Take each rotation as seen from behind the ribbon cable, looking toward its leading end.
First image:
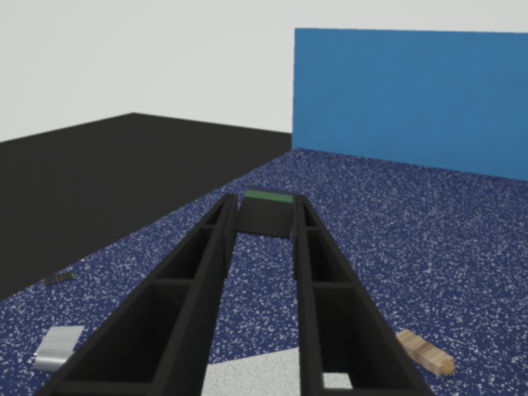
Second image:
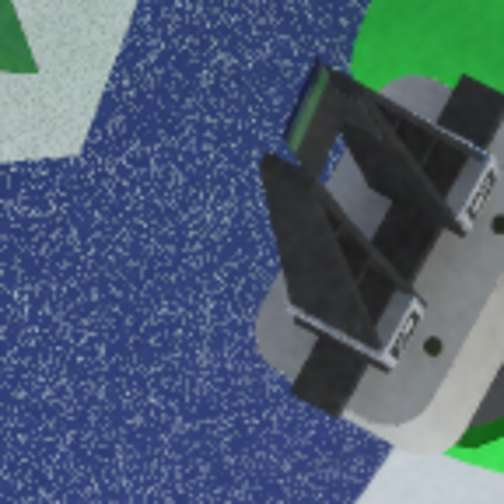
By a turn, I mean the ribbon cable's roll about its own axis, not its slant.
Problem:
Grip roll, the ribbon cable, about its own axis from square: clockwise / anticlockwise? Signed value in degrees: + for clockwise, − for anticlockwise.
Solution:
6
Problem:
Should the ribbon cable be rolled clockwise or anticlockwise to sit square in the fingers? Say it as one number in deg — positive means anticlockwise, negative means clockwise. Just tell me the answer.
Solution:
6
